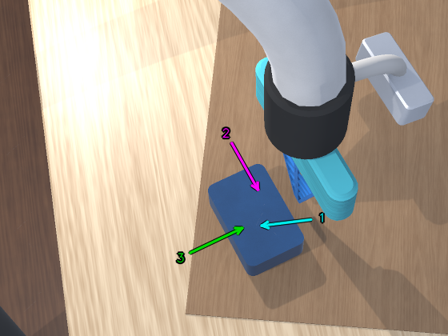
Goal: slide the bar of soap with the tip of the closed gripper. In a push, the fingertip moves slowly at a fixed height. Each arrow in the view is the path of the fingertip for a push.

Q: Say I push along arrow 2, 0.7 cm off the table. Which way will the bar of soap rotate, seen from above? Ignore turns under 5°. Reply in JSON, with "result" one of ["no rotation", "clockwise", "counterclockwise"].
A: {"result": "clockwise"}
